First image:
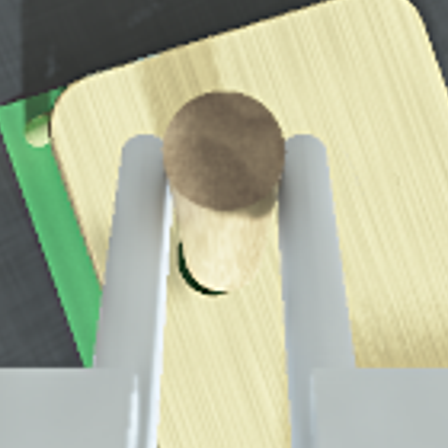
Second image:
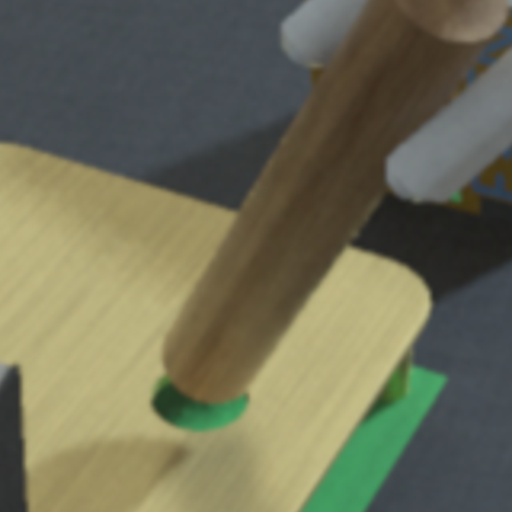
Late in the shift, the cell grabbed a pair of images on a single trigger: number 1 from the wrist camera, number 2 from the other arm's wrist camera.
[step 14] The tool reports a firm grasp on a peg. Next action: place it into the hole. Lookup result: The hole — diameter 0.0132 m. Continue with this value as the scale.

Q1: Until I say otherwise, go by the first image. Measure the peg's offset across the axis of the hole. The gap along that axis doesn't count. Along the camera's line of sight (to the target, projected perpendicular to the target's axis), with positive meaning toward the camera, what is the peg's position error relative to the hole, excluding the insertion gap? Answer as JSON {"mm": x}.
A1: {"mm": 1.8}
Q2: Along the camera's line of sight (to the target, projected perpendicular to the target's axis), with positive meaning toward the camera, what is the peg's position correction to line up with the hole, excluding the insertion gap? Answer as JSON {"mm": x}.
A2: {"mm": -1.8}
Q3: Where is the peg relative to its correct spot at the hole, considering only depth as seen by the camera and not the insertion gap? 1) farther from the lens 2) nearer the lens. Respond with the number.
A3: 2
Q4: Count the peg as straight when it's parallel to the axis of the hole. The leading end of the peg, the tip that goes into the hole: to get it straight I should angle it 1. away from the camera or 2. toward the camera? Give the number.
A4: 2
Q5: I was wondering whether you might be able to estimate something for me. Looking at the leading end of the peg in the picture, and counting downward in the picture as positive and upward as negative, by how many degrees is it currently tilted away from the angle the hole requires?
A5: +7°
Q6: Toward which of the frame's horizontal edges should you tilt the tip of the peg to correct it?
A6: Toward the top edge
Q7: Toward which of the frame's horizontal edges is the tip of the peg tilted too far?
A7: Toward the bottom edge
